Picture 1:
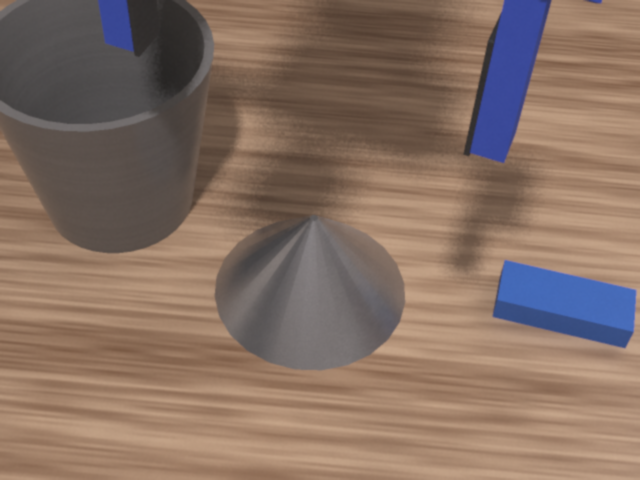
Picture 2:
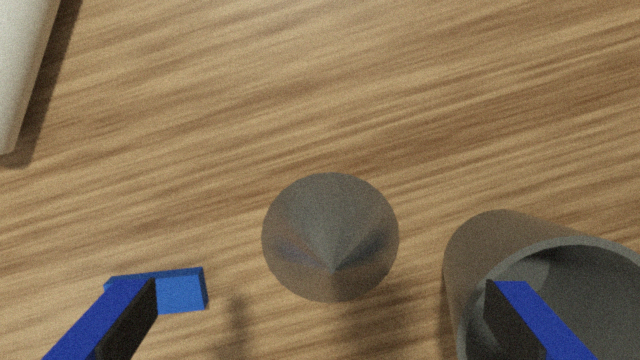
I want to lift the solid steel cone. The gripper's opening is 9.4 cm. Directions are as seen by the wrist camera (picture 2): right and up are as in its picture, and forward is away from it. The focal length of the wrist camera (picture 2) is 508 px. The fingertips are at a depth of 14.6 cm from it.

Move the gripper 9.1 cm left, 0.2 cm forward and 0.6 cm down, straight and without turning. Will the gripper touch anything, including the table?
No.

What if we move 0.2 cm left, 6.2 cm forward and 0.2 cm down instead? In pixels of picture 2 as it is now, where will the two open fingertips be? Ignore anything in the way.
[200, 267] and [430, 268]

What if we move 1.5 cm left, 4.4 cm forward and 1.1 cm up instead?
[154, 240] and [405, 242]
